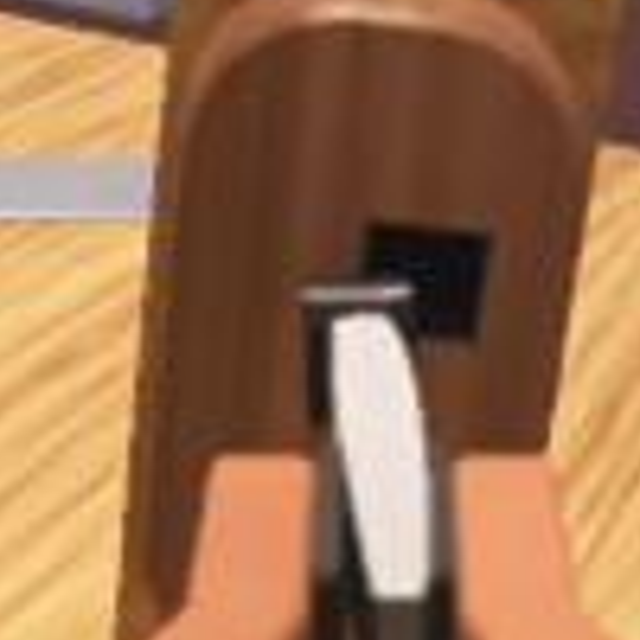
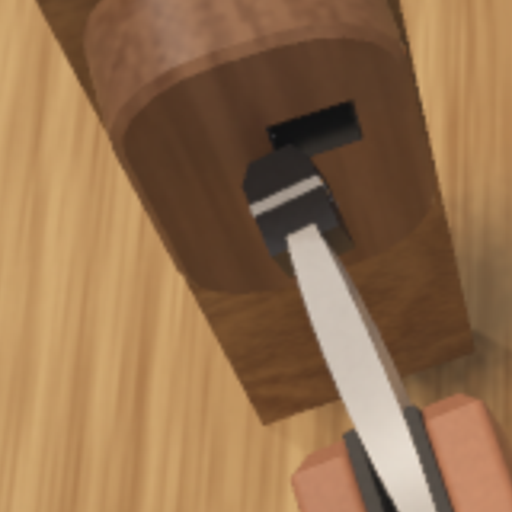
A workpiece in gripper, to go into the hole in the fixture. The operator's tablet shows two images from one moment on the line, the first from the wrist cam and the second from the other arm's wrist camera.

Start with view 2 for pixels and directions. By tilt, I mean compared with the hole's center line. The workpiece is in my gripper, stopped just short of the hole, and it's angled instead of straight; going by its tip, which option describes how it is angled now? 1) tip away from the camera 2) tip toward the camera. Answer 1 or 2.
2
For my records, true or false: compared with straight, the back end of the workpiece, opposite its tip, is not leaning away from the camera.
False
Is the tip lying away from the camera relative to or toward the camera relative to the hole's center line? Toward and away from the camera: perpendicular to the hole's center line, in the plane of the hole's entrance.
Away
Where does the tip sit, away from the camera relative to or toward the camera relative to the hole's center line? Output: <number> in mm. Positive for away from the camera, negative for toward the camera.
+2.2
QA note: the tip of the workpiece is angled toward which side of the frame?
Left
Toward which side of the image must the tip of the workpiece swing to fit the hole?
Right
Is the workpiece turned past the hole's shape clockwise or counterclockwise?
counterclockwise
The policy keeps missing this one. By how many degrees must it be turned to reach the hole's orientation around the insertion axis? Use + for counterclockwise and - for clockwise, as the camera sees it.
-7°
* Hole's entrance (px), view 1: [421, 285]
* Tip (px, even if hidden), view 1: [352, 309]
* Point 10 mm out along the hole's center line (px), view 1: [424, 341]
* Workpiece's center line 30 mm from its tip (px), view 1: [383, 531]
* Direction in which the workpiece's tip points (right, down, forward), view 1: [-0.07, -0.38, 0.92]
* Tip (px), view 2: [275, 161]
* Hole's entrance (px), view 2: [315, 133]
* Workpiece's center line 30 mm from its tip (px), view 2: [393, 437]
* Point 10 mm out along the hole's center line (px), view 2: [345, 223]
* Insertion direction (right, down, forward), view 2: [-0.36, -0.84, 0.41]
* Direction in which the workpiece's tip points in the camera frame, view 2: [-0.43, -0.83, 0.36]
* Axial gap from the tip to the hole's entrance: 0.4 mm
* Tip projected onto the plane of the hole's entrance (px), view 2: [274, 157]
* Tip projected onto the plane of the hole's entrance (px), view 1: [352, 307]
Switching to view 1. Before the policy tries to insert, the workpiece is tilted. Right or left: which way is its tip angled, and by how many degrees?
Left, 4 degrees
